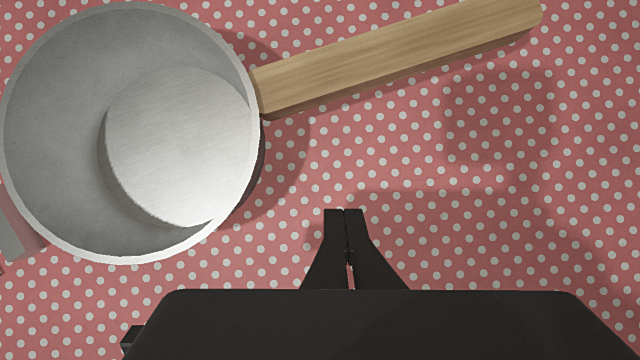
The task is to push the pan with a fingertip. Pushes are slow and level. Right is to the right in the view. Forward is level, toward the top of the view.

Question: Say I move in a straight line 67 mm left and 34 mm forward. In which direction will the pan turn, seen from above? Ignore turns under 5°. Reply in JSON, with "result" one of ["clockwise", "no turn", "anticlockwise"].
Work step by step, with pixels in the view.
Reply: The push goes from [342, 214] to [208, 146].
In the view, it goes mostly left.
The center of mass is at [185, 134]. Projected to the push's height, it's at [172, 129].
The push's line passes through the center of mass.
Pushing left, through the center of mass, slides it with almost no turn.
Answer: {"result": "no turn"}
